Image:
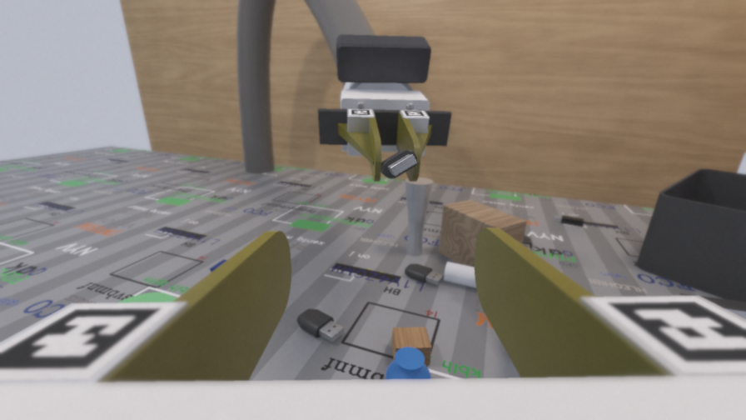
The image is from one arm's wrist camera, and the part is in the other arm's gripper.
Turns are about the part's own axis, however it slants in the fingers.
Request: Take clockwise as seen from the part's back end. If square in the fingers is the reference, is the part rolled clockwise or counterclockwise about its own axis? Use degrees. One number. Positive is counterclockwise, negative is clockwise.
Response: -31.1

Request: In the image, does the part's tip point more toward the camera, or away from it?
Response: Toward

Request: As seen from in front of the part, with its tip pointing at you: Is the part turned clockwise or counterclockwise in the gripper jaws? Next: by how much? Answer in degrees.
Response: 31.1 degrees counterclockwise

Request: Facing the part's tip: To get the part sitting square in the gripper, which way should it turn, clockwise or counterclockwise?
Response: Clockwise
